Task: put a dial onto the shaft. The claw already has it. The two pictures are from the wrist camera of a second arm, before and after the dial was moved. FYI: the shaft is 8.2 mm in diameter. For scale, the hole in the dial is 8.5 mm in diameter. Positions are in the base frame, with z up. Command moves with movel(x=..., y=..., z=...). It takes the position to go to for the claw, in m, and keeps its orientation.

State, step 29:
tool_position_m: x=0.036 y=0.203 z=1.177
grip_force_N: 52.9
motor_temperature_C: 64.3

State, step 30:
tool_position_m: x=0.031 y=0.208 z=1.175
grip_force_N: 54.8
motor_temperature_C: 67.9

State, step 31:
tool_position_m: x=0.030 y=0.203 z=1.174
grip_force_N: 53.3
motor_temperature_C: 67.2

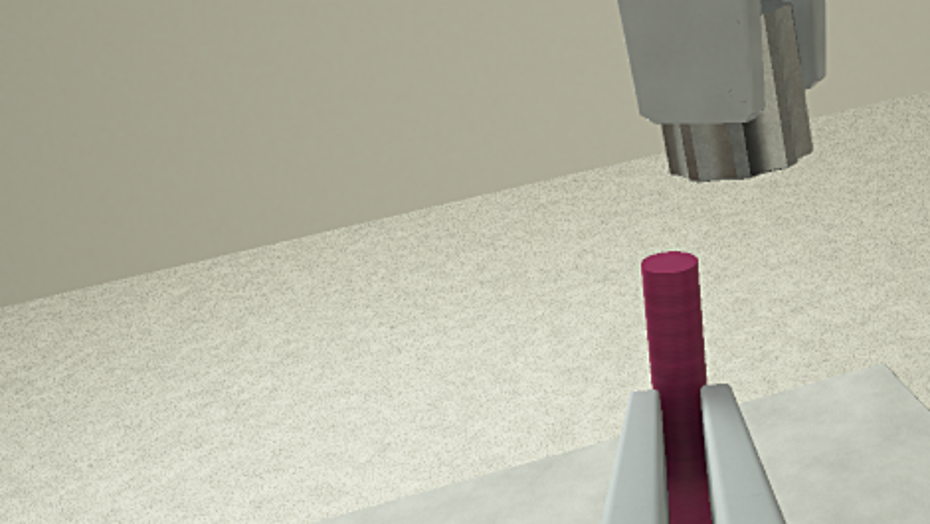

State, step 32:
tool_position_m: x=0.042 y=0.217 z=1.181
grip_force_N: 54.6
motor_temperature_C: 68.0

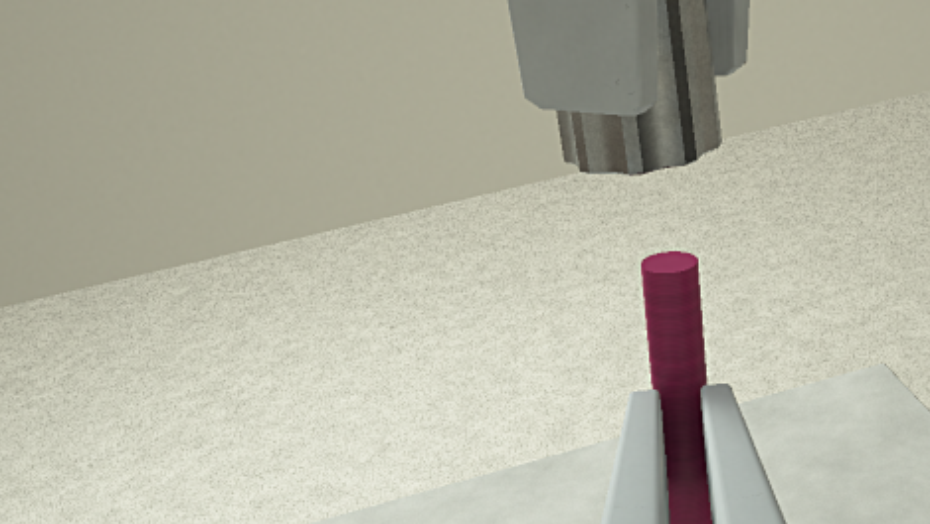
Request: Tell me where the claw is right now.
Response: x=0.042 y=0.217 z=1.181
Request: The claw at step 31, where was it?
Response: x=0.030 y=0.203 z=1.174
